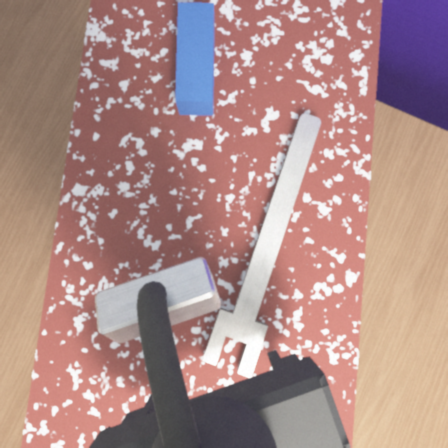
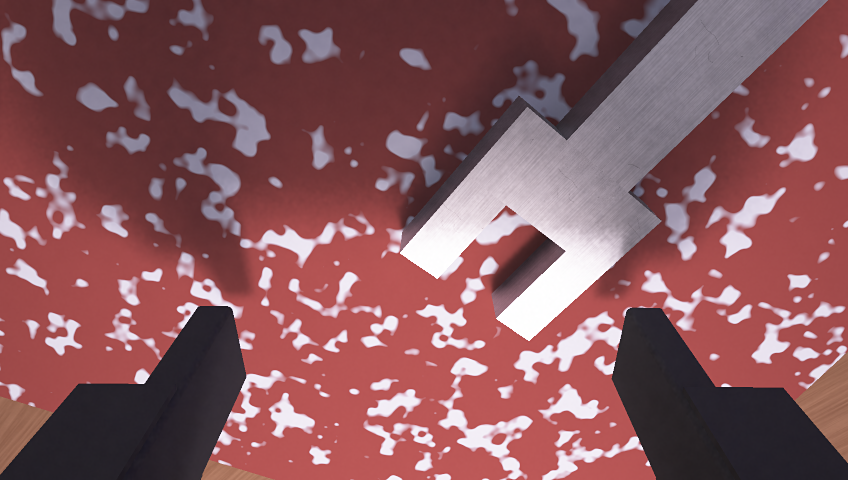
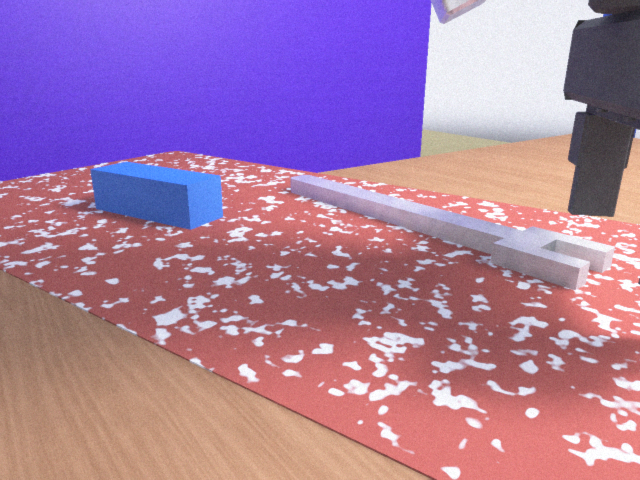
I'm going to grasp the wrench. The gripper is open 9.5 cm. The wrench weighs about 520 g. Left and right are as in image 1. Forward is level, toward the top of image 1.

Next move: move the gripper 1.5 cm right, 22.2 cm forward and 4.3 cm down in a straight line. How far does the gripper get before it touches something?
About 6.4 cm
